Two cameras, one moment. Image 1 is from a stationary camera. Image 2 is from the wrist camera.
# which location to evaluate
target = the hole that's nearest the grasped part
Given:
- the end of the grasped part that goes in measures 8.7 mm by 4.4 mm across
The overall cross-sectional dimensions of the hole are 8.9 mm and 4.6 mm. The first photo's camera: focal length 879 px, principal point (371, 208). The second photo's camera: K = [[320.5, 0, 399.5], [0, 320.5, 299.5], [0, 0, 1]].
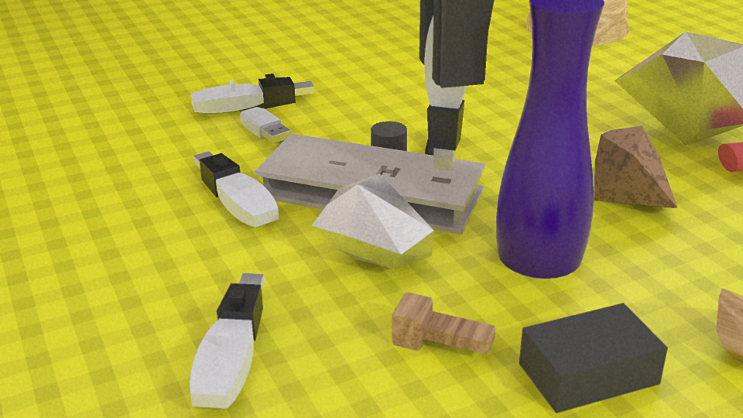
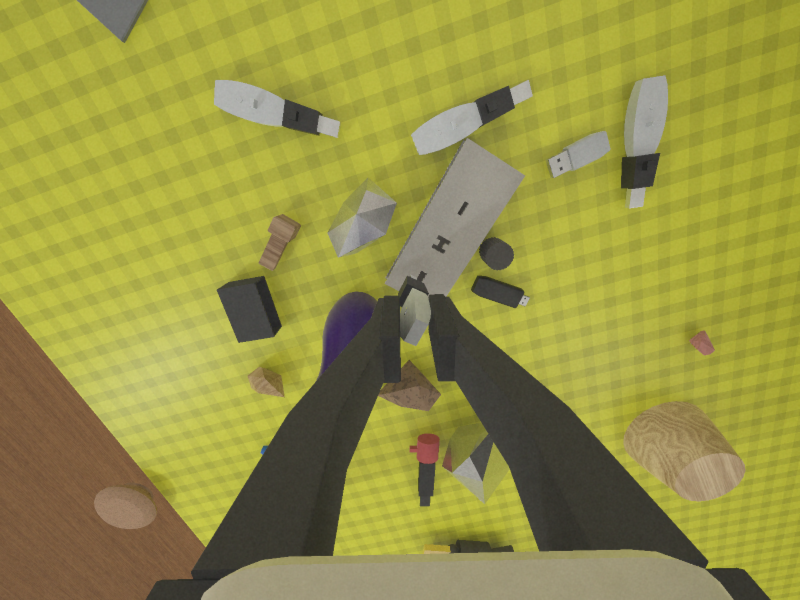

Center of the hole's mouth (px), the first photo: (441, 180)
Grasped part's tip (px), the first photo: (443, 167)
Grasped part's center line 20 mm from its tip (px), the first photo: (445, 127)
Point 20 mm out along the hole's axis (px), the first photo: (442, 141)
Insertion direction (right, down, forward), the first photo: [0.01, 0.85, 0.52]
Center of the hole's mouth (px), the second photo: (420, 277)
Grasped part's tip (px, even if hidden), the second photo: (410, 281)
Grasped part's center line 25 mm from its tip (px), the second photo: (412, 295)
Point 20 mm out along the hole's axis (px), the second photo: (422, 287)
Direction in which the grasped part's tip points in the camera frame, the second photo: [0.00, -0.37, 0.93]
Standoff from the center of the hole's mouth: 10.6 mm
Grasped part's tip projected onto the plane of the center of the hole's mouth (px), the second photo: (410, 276)
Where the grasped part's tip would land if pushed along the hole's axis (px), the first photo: (443, 187)
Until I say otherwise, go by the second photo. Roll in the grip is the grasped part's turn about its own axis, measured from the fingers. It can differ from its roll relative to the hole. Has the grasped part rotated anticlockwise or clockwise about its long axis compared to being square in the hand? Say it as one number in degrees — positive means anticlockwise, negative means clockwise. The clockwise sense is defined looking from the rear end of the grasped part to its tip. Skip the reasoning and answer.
-27.1
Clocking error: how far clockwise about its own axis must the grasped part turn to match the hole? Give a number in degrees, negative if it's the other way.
3.6
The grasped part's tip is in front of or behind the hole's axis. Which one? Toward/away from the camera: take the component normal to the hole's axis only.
In front
